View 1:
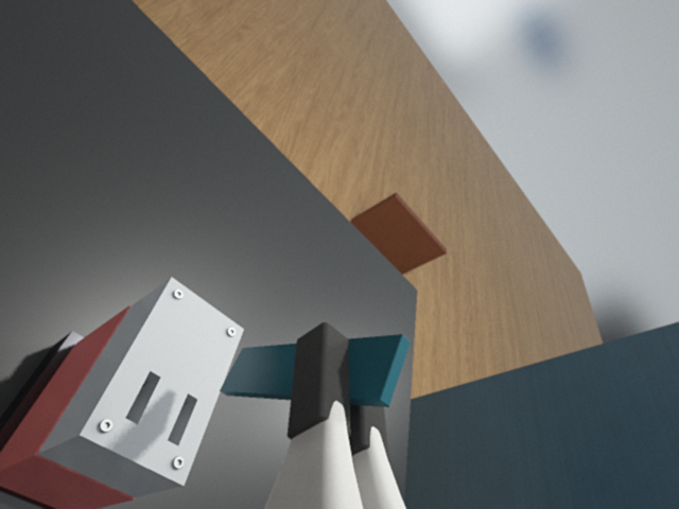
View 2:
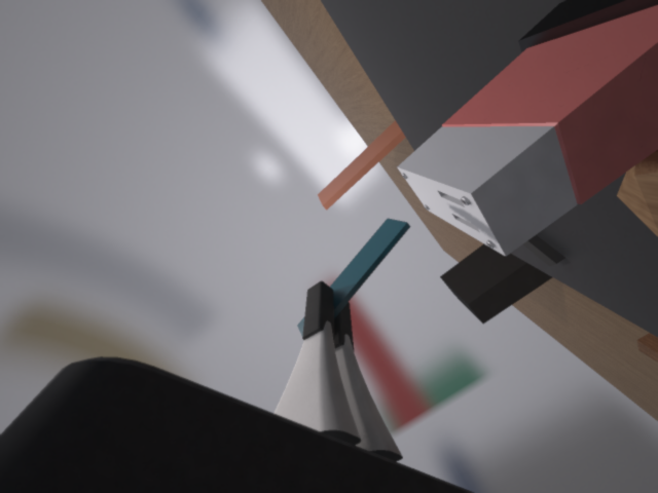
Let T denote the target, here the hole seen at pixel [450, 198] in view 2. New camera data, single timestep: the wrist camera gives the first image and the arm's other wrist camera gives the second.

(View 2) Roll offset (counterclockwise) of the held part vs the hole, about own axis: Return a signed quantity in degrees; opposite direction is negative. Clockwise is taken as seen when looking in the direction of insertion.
0
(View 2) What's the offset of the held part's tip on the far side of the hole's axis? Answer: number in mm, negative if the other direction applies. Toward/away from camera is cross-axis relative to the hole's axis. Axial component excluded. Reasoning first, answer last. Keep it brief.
View 2: tip at [398, 221], hole at [450, 198]
View 1: tip at [234, 371], hole at [183, 418]
Let g be the gap along the axis, d the offset away from view 2's camera, and s the offset downward in view 2
s ≈ -7.4 mm
In view 2 it looks 25.3 mm out along the axis: 0.96 g + 0.27 d + 0.01 s = 25.3
In view 1 it looks -9.0 mm across the axis (down is positive): -0.98 d - 0.18 s = -9.0
Solving: g = 23.5 mm, d = 10.5 mm
Answer: 10.5
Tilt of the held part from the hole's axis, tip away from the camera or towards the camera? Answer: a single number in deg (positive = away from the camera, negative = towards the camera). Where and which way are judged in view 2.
14
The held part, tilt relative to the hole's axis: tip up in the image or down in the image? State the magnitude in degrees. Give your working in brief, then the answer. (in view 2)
Tip at [398, 221]
50 mm back along its center line: [338, 294]
If it were straight, that would be at [329, 279]
The difference has a component of 16.3 px down in the image
At about 1.84 px/mm, that's 16.3 / 1.84 = 8.9 mm
Its rear end leans asin(8.9 / 50) = 10° that way, so its tip points up in the image
Answer: up, 10°
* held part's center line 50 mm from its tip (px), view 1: [322, 370]
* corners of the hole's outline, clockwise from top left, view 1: [187, 393], [198, 399], [178, 446], [167, 440]
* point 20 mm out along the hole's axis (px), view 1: [215, 406]
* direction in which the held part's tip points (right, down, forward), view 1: [-0.65, 0.19, 0.74]
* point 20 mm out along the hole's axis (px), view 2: [415, 226]
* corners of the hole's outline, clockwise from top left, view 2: [436, 190], [460, 200], [465, 207], [441, 196]
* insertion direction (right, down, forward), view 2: [0.74, -0.65, -0.20]
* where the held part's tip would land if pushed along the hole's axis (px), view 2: [434, 191]
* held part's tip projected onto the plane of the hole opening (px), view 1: [197, 387]
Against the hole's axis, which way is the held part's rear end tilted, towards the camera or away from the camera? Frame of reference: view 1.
towards
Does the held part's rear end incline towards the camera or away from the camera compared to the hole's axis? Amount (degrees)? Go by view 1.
towards, 13°
